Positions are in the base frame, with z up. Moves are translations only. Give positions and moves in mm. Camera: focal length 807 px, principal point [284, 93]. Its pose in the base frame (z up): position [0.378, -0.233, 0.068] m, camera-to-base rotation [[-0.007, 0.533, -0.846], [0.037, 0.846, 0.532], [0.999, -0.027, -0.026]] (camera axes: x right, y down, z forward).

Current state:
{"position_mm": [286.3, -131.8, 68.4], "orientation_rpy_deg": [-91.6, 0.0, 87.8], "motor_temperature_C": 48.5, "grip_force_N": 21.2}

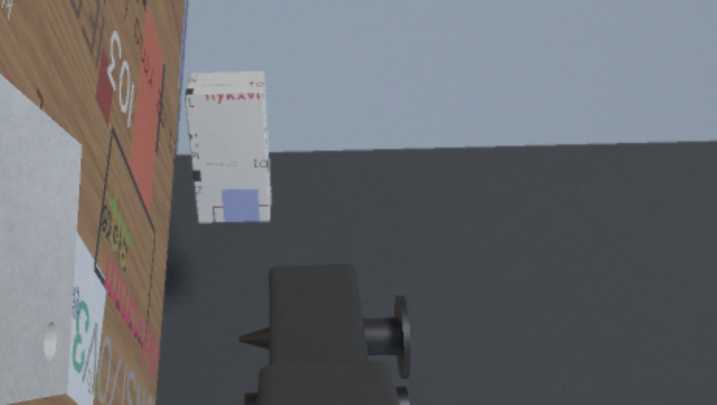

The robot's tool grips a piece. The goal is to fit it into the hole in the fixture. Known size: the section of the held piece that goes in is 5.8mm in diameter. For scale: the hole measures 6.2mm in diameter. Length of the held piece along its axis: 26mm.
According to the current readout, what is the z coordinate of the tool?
68.4

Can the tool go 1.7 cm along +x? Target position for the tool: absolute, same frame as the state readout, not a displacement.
[303.3, -131.8, 68.4]

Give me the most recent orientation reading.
[-91.6, 0.0, 87.8]

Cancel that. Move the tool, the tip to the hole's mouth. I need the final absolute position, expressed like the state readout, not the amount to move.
[286.1, -131.8, 38.2]
